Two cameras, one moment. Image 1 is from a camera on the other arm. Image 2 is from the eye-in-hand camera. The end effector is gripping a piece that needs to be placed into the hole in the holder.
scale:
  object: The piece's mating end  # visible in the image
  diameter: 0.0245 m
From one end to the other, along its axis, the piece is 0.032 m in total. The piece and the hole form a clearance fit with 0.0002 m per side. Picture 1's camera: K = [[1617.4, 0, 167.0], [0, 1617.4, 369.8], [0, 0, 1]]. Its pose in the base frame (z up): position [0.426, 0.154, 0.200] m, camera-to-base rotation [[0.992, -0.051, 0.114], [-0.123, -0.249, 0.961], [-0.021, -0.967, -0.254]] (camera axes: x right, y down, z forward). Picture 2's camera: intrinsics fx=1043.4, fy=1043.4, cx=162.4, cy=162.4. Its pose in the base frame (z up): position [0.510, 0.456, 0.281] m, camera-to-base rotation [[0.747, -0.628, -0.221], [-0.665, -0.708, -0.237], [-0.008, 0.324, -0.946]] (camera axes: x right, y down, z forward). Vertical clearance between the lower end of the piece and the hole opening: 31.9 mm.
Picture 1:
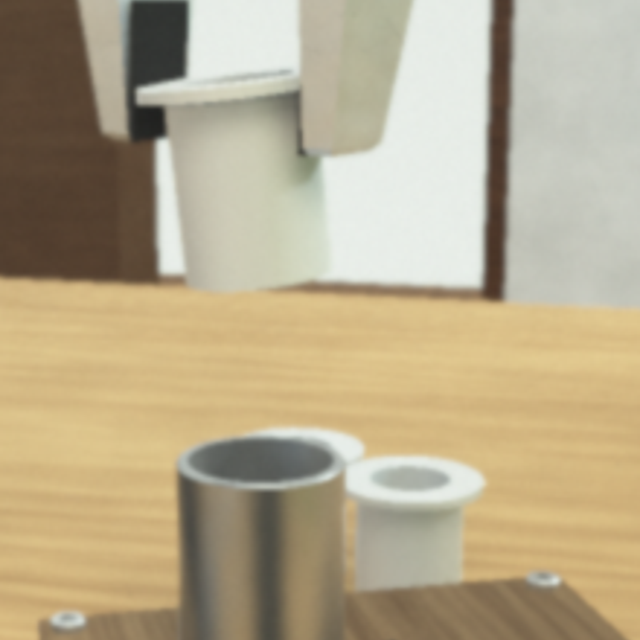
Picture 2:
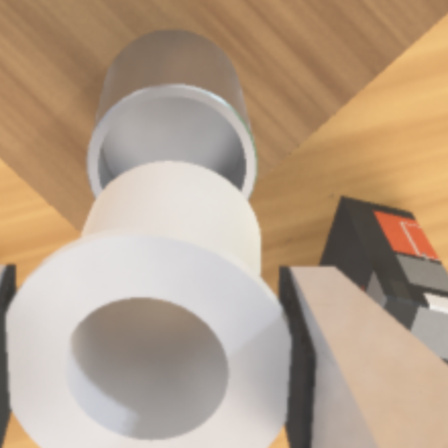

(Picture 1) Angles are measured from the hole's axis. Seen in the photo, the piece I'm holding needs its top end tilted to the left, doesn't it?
No

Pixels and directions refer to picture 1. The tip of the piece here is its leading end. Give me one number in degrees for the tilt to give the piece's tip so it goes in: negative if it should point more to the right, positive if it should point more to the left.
+6°
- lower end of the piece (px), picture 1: [259, 275]
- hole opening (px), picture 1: [260, 459]
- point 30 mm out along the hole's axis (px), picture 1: [259, 286]
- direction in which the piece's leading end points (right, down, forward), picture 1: [0.12, 0.96, 0.24]
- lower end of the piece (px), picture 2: [172, 243]
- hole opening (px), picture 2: [172, 167]
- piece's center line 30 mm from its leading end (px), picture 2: [148, 359]
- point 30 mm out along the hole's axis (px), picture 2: [172, 237]
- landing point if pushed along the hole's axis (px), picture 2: [172, 167]
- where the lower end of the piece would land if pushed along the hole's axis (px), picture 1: [260, 459]

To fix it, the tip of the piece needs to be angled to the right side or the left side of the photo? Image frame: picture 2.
It needs to be angled to the left side.

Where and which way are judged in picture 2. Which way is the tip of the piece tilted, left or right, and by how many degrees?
Right, 5 degrees
